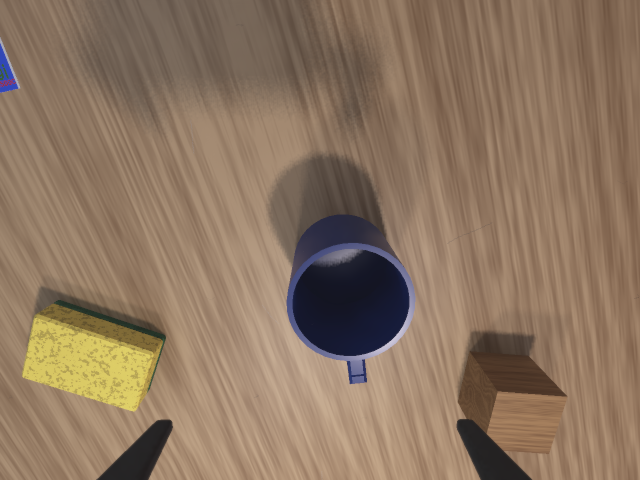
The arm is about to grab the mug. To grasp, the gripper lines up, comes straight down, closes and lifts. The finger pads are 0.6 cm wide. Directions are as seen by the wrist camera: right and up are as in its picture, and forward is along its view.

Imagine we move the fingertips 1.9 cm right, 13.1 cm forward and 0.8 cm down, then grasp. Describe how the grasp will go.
It's held firmly, and lifts cleanly.
